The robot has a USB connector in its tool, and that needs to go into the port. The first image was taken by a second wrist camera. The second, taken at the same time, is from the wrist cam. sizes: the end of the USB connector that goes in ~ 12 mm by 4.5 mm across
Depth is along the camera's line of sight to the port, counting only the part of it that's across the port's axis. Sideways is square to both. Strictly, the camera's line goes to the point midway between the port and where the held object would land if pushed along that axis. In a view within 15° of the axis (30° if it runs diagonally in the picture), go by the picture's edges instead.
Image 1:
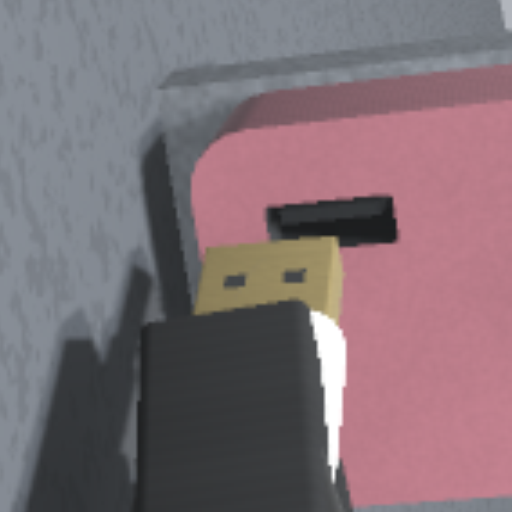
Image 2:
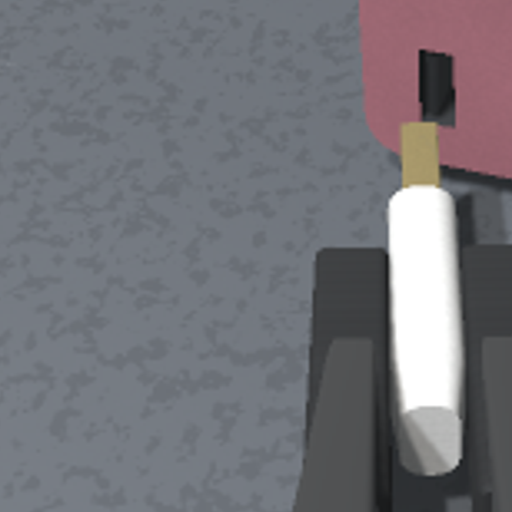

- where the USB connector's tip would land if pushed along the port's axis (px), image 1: [287, 231]
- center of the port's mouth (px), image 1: [331, 224]
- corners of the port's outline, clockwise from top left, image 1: [263, 207], [392, 193], [399, 242], [271, 254]
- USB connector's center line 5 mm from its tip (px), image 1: [269, 294]
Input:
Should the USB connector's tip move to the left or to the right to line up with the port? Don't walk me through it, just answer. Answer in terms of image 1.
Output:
right
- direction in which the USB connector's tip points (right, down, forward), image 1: [0.13, -0.47, 0.87]
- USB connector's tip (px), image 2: [419, 157]
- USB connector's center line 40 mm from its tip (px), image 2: [429, 423]
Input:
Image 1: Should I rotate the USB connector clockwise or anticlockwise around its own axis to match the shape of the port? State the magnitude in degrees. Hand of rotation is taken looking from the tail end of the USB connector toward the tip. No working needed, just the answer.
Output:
anticlockwise, 1 degree
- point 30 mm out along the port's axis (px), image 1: [286, 336]
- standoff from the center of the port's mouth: 8.6 mm
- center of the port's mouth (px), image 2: [436, 89]
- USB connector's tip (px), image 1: [274, 259]
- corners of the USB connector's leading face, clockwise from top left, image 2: [400, 121], [437, 121], [437, 192], [401, 193]
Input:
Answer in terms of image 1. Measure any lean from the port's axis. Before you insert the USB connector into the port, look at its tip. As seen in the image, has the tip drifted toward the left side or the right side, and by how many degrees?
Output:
The left side, 9 degrees
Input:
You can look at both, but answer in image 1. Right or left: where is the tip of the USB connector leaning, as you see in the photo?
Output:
left
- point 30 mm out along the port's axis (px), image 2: [359, 254]
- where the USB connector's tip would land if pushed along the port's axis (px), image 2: [439, 114]
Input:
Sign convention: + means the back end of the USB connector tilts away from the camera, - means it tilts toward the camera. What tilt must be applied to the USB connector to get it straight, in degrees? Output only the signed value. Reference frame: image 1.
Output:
-16
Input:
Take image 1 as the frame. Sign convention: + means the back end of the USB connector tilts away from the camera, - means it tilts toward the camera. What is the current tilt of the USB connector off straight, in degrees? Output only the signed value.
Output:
+16
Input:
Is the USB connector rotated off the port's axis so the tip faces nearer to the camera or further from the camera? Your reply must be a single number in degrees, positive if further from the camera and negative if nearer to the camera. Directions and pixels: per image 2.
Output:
6
